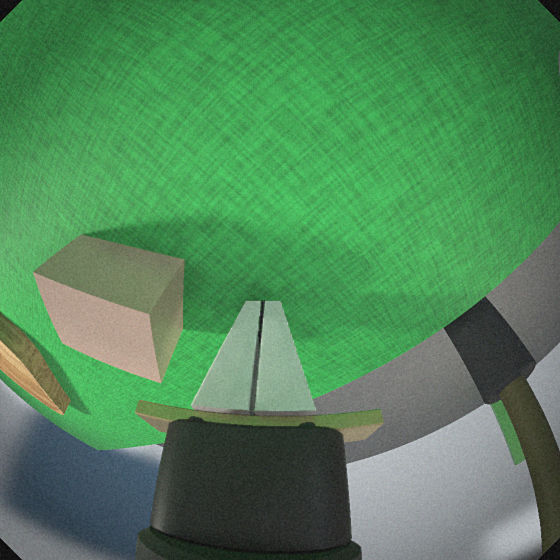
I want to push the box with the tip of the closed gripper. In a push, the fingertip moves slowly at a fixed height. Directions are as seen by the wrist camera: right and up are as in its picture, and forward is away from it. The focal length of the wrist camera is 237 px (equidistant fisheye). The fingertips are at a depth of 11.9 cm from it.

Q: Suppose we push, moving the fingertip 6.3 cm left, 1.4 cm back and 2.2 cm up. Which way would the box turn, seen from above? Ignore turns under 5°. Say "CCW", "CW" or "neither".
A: CCW

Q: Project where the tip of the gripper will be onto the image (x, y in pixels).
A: (139, 268)

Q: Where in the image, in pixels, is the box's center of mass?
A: (112, 306)

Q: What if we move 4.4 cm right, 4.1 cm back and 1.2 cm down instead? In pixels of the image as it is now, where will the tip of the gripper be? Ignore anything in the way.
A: (378, 357)
